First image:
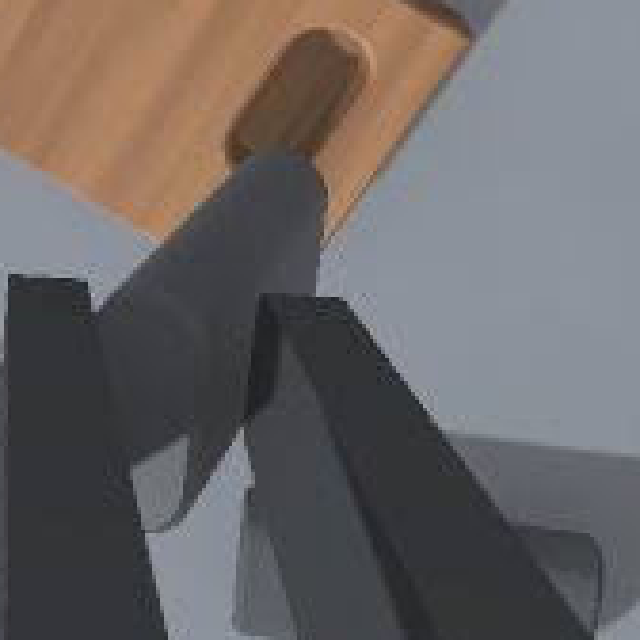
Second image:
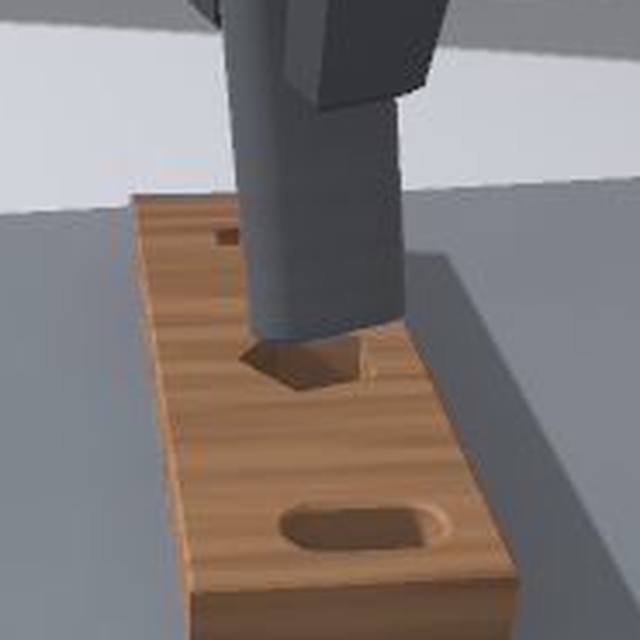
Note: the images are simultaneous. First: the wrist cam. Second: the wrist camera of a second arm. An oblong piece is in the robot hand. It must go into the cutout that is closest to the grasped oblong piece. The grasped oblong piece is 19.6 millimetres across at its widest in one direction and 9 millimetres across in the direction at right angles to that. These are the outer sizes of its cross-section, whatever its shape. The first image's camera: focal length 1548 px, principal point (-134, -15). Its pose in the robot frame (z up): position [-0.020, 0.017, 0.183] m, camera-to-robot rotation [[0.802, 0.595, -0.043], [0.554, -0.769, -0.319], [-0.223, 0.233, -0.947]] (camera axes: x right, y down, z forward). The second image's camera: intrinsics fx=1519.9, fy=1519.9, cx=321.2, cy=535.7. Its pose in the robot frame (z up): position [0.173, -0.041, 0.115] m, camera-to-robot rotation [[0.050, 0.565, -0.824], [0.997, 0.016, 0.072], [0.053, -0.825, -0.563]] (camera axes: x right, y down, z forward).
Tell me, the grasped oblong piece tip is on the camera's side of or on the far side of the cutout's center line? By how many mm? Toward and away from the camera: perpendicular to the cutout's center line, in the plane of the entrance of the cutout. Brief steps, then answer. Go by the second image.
The second image: tip at (329, 327), cutout at (365, 524)
The first image: tip at (274, 243), cutout at (298, 109)
Let g be the gap along the axis, d the offset away from the second image's camera, and s the offset to the right in the second image
s ≈ -5.9 mm
In the second image it looks 21.7 mm out along the axis: 0.83 g + 0.55 d + 0.01 s = 21.7
In the first image it looks 12.6 mm out along the axis: 0.31 g - 0.74 d - 0.6 s = 12.6
Solving: g = 26.9 mm, d = -1.0 mm
So: 1.0 mm to the camera's side

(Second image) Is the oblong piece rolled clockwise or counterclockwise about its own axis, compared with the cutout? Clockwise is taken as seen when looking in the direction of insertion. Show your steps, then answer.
Across its tip, its midline runs from (262, 342) to (393, 313)
Matched to the cutout, that would run from (250, 335) to (408, 319)
So it's rolled about 25° counterclockwise
So: Counterclockwise

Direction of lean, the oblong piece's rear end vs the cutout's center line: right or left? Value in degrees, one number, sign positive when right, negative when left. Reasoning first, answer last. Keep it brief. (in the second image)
Tip at (329, 327)
20 mm back along its center line: (317, 144)
If it were straight, that would be at (340, 154)
The difference has a component of 25.3 px left
At about 9.43 px/mm, that's 25.3 / 9.43 = 2.7 mm
Its rear end leans asin(2.7 / 20) = 8° that way, so its tip points right
So: -8

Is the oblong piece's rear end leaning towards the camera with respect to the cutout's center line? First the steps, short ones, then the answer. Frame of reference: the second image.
If it were straight, the oblong piece would be seen about 64° from end-on
It's seen about 77° from end-on
Its rear end leans 77 - 64 = 13° away from the camera, so its tip points towards the camera
So: No
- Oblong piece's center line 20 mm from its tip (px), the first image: (217, 315)
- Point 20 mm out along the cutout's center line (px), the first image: (307, 171)
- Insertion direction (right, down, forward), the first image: [0.22, -0.23, 0.95]
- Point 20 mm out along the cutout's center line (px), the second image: (377, 380)
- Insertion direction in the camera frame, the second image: [-0.05, 0.83, 0.56]
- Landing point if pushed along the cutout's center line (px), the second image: (317, 526)
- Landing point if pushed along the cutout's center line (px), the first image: (268, 150)

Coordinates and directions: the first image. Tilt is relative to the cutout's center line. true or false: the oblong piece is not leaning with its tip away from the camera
false
